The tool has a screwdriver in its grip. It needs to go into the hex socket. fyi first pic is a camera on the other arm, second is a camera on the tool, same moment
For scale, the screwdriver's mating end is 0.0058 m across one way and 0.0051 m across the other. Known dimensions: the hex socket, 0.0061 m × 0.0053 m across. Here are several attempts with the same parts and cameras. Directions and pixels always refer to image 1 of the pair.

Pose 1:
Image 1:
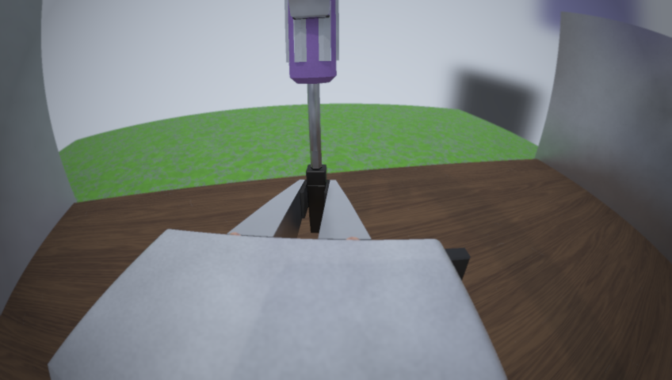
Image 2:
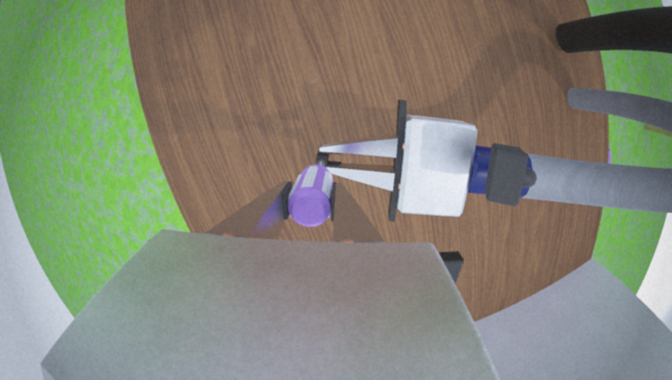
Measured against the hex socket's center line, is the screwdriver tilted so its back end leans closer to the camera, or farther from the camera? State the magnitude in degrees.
0 degrees

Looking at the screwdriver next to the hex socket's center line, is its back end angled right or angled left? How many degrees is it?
0 degrees

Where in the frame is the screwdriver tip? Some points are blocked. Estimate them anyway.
(316, 167)

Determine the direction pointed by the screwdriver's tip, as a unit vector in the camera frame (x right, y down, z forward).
[0.01, 0.86, 0.50]

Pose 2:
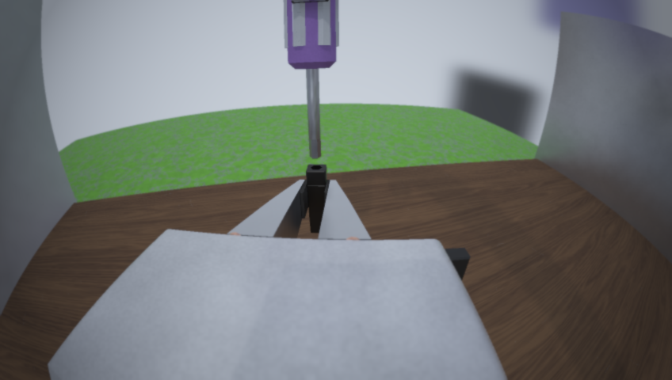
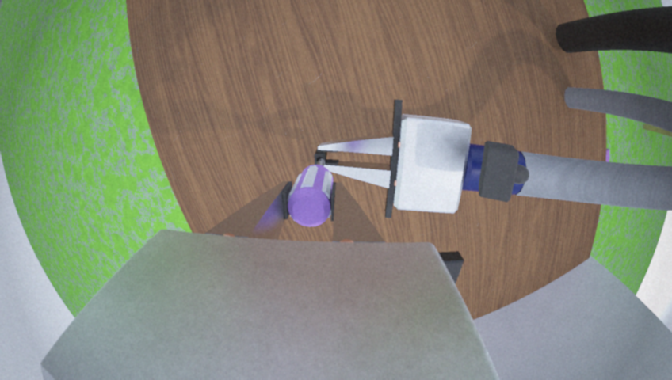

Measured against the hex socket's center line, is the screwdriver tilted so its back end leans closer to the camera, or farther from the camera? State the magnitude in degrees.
0 degrees

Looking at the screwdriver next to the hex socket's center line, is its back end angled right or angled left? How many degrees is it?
0 degrees

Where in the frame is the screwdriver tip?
(315, 156)

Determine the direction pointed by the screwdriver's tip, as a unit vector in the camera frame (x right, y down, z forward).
[0.01, 0.86, 0.50]

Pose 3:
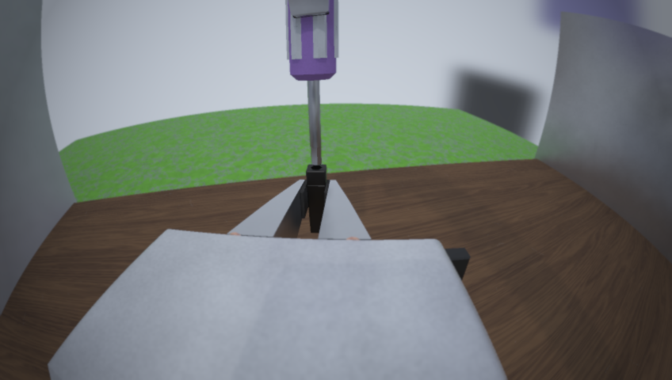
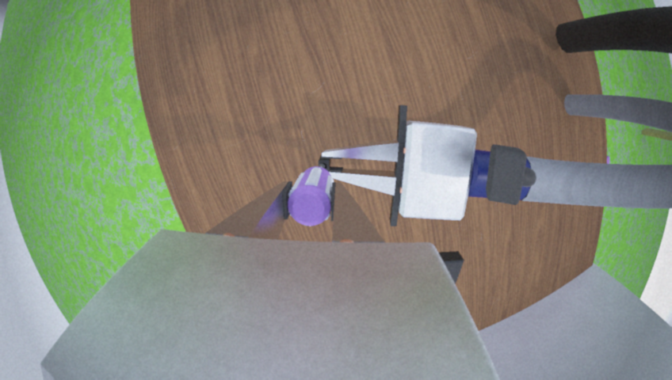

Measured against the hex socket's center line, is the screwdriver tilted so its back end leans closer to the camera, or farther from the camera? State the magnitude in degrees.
0 degrees

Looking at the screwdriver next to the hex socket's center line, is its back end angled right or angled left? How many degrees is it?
0 degrees

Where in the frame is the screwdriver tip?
(316, 163)

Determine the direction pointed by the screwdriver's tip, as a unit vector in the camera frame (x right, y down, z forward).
[0.01, 0.86, 0.50]

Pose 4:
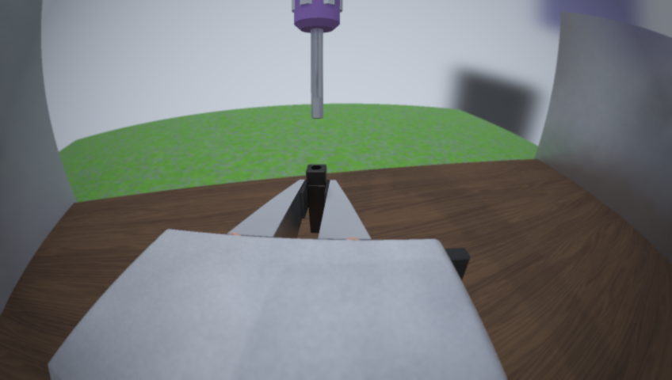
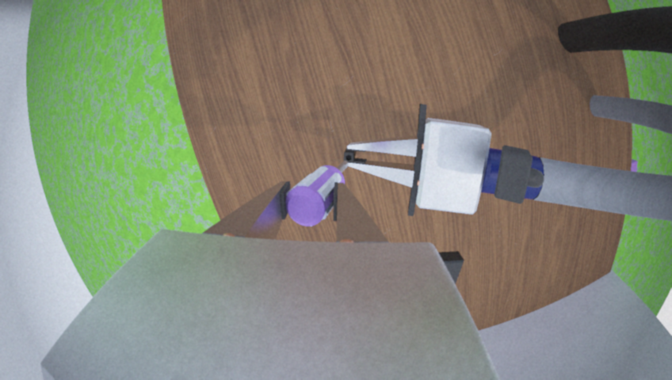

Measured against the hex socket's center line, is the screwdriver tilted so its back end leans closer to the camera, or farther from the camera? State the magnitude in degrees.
Farther, 7 degrees

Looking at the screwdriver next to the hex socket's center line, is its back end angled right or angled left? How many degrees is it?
Right, 1 degree

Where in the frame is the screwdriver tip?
(317, 118)

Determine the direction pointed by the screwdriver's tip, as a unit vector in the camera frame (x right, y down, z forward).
[0.00, 0.92, 0.39]

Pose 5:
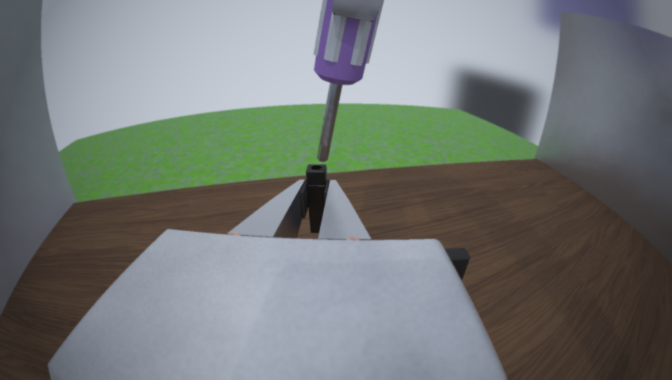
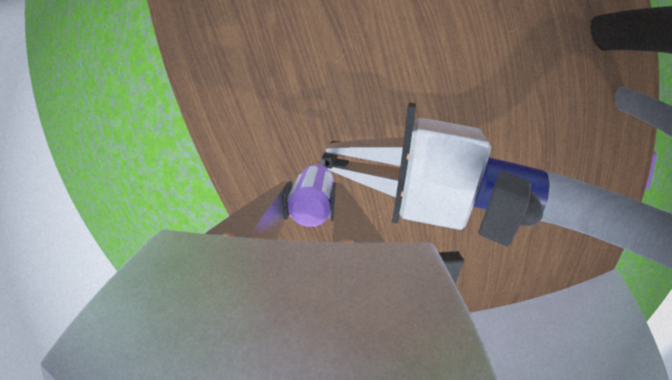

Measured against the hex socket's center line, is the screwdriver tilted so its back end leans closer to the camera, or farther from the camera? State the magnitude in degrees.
Closer, 12 degrees

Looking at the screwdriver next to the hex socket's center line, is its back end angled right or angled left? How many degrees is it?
Right, 10 degrees

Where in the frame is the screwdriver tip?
(322, 159)

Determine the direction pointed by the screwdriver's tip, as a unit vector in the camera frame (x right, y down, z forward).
[-0.18, 0.74, 0.65]

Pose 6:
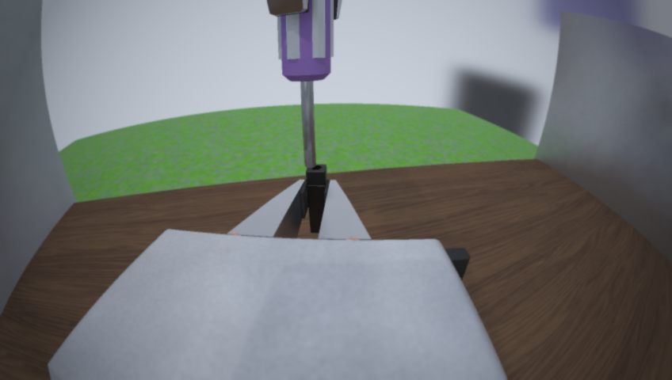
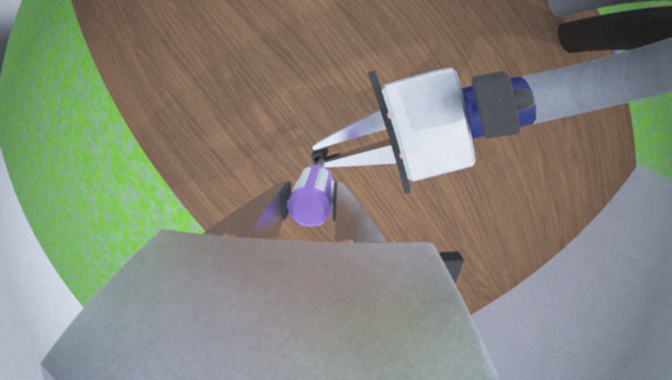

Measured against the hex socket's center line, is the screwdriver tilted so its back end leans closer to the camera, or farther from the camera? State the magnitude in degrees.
Closer, 2 degrees

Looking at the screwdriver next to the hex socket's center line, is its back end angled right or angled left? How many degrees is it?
0 degrees

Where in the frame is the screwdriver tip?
(310, 166)

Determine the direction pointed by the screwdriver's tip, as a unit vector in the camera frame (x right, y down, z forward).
[0.00, 0.85, 0.53]
